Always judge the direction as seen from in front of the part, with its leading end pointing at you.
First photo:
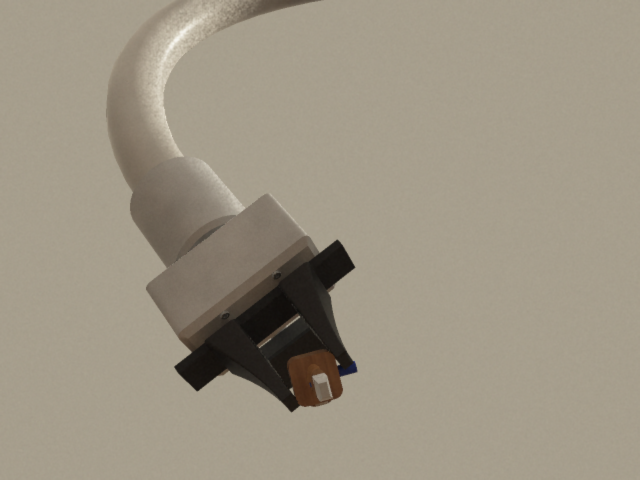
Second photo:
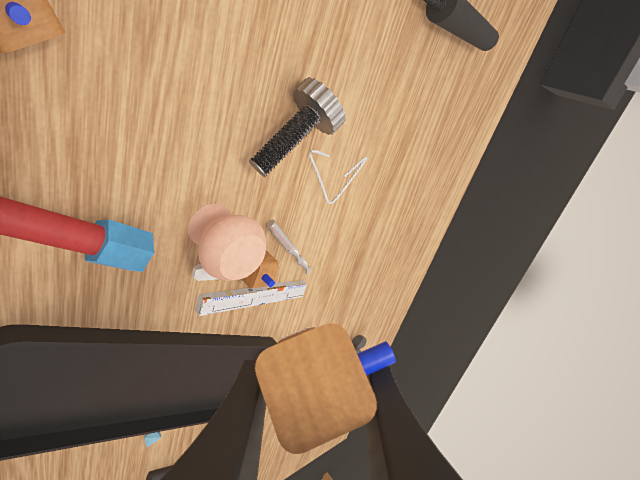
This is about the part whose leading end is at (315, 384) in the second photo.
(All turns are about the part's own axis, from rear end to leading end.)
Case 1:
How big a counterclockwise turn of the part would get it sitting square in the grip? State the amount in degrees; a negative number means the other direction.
23

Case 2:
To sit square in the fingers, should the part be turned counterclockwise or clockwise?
Counterclockwise
